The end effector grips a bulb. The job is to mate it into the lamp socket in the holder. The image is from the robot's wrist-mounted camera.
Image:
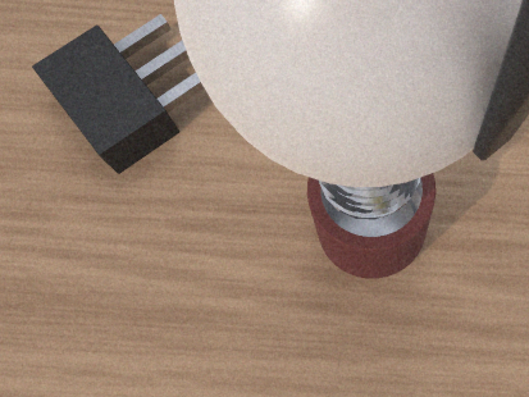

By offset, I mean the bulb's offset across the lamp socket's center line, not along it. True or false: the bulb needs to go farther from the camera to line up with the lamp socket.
False
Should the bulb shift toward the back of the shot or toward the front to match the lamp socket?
Toward the front
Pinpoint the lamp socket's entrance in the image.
(371,188)
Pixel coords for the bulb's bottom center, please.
(368,172)
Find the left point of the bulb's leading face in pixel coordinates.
(321,173)
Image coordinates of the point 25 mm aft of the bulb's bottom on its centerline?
(367,119)
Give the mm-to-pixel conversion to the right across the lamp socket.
3.8
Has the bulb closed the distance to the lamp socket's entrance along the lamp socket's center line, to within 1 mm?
No
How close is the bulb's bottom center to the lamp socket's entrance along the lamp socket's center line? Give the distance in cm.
0.7 cm
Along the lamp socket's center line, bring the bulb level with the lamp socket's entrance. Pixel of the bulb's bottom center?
(368,185)
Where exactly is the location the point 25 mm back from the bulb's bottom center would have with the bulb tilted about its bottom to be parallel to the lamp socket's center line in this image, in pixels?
(367,119)
